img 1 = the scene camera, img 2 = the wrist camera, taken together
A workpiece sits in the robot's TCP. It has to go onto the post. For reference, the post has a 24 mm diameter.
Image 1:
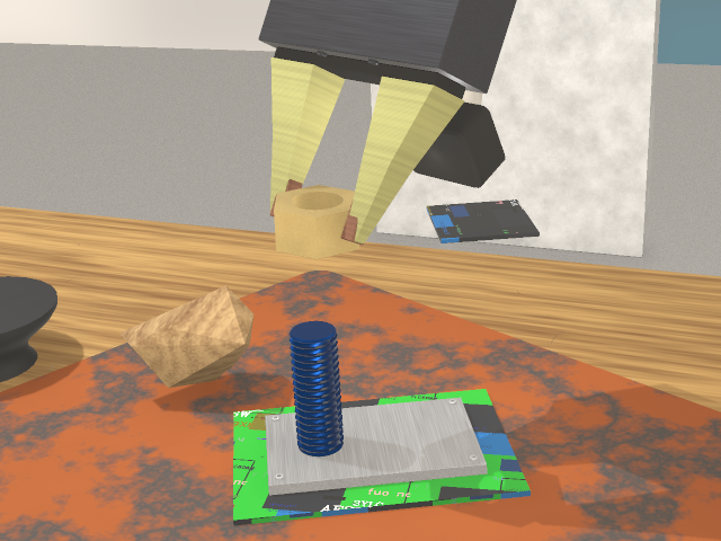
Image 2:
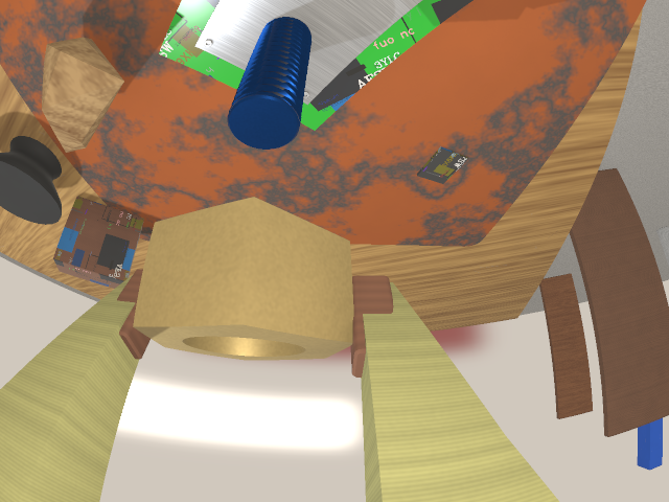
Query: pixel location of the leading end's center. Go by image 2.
(250, 255)
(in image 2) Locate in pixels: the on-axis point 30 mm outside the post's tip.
(246, 203)
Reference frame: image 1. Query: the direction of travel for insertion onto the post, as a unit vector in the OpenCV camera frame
[0.05, 0.92, 0.38]
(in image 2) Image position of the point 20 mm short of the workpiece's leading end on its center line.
(244, 346)
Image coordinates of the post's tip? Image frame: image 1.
(312, 330)
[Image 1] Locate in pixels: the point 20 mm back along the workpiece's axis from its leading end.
(316, 201)
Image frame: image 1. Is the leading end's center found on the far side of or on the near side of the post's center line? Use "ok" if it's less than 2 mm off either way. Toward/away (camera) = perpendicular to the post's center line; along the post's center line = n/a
ok
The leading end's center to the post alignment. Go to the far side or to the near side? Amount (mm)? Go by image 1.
far side, 1 mm
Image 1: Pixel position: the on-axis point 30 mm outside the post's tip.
(308, 273)
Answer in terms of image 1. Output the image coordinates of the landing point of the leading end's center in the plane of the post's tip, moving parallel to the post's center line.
(324, 330)
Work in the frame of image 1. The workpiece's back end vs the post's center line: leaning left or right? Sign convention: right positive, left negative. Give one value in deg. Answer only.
+1
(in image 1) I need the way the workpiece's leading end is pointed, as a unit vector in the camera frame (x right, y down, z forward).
[0.02, 0.92, 0.40]
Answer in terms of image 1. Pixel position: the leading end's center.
(318, 241)
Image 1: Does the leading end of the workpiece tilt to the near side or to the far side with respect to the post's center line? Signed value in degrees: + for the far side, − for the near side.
+1
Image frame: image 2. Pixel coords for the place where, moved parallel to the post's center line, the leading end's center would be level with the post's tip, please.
(274, 116)
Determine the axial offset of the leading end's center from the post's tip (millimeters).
46 mm
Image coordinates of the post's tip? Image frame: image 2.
(262, 125)
